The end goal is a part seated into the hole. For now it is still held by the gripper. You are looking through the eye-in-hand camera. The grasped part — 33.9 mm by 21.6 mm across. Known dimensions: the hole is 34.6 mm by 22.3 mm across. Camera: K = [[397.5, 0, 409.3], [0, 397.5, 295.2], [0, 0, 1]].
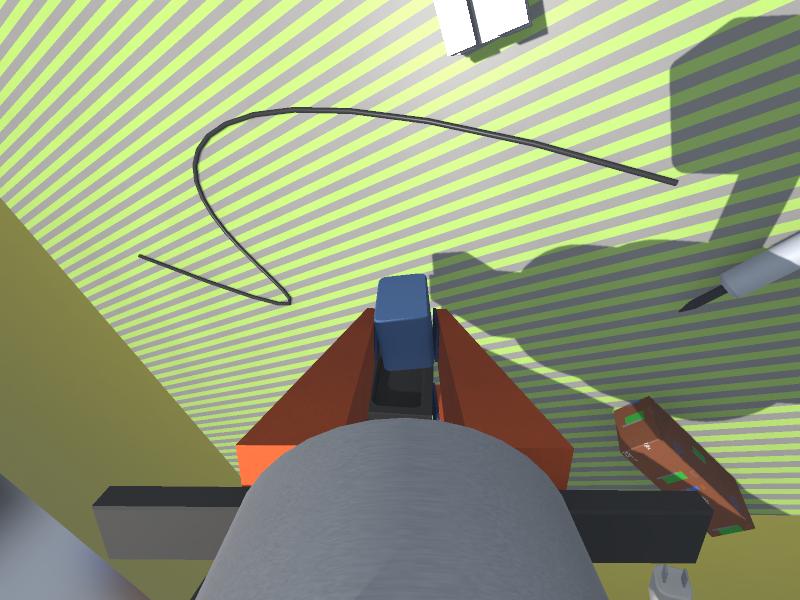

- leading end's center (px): (409, 343)
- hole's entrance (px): (399, 377)
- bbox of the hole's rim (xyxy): [373, 352, 423, 405]
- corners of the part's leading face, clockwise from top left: (389, 323), (430, 319), (433, 367), (385, 371)
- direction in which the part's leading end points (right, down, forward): [0.12, 0.83, 0.55]
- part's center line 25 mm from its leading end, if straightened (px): (410, 298)
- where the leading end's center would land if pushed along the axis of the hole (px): (408, 384)

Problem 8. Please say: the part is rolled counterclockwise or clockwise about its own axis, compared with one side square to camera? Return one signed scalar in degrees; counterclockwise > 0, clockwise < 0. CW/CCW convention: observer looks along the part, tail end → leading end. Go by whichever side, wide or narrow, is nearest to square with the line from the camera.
-6

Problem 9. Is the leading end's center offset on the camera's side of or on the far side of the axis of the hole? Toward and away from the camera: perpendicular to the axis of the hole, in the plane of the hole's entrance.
camera's side

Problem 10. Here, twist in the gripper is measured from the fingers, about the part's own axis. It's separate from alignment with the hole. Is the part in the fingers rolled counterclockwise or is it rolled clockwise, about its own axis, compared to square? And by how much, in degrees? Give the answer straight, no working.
0 degrees

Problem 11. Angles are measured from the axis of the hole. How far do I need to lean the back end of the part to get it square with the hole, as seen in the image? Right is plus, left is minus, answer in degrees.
8°

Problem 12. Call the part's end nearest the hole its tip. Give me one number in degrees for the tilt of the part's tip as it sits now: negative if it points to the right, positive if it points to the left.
-8°

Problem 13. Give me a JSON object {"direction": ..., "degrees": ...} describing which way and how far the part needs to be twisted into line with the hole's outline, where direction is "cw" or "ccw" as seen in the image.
{"direction": "cw", "degrees": 3}
